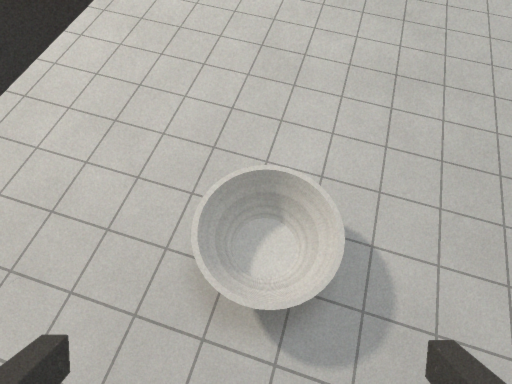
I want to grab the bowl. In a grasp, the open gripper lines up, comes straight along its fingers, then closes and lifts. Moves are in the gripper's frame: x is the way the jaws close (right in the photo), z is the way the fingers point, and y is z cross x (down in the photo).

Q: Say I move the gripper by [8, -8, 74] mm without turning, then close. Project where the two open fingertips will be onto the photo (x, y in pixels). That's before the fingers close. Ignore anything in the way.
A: [166, 250] and [363, 254]

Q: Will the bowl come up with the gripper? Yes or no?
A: No

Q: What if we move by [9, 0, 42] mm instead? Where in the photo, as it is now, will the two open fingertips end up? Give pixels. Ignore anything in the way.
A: [149, 292] and [394, 296]

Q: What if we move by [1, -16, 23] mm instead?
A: [108, 272] and [397, 277]

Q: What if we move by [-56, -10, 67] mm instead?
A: [34, 249] and [243, 253]

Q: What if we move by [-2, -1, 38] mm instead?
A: [118, 293] and [370, 297]

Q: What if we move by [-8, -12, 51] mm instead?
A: [117, 256] and [348, 260]

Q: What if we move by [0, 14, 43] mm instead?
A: [129, 320] and [369, 324]

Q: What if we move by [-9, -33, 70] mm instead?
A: [130, 203] and [337, 207]

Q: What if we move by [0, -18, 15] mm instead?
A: [94, 274] and [405, 279]
